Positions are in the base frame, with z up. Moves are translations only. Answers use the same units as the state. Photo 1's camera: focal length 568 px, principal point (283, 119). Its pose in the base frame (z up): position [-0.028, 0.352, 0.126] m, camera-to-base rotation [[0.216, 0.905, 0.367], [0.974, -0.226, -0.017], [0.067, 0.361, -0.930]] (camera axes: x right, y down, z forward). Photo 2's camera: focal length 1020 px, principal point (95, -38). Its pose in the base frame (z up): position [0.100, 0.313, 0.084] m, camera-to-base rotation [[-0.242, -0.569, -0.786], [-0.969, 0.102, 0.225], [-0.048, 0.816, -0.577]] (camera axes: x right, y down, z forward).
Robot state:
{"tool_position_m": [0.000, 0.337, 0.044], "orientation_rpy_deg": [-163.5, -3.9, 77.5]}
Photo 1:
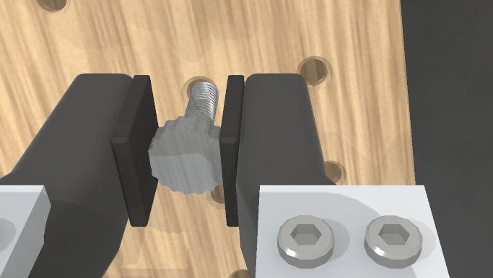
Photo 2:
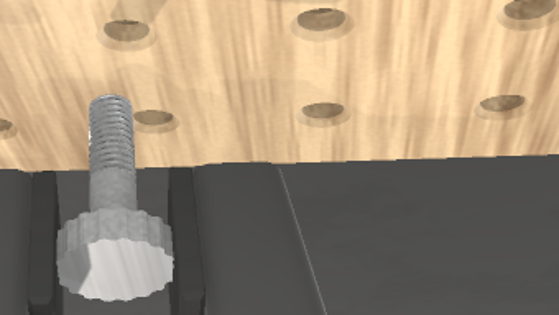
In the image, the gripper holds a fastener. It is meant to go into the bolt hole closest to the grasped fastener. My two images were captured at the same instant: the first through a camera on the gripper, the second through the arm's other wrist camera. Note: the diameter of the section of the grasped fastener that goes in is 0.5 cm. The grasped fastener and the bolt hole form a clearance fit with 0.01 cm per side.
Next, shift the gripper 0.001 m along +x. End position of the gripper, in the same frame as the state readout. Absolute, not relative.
[0.001, 0.337, 0.044]
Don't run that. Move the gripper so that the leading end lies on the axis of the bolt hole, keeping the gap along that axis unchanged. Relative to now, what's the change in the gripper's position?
[0.002, -0.002, 0.000]
